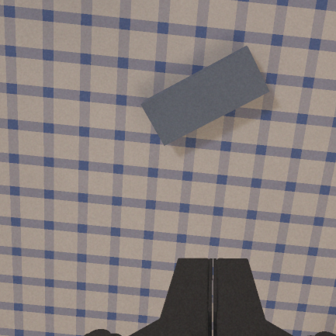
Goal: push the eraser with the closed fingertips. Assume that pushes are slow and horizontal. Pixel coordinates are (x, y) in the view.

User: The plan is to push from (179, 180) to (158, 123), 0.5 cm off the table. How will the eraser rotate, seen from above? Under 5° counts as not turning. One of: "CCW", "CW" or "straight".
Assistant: CW
